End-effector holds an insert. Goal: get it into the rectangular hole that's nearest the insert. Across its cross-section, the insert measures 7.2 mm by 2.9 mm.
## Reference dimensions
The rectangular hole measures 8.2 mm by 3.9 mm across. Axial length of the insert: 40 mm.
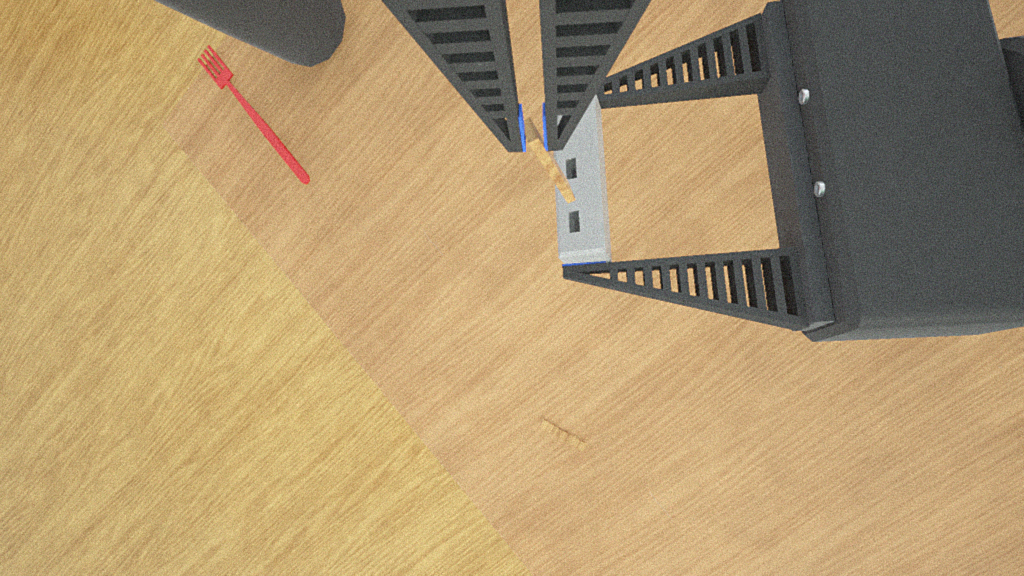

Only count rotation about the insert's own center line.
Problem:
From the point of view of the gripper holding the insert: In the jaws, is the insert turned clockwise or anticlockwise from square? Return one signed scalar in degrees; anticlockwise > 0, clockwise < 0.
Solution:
19
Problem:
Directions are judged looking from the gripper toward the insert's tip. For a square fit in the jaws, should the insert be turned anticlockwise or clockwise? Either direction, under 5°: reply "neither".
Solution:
clockwise
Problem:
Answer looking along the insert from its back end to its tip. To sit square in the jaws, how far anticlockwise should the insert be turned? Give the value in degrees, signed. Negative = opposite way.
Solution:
-19
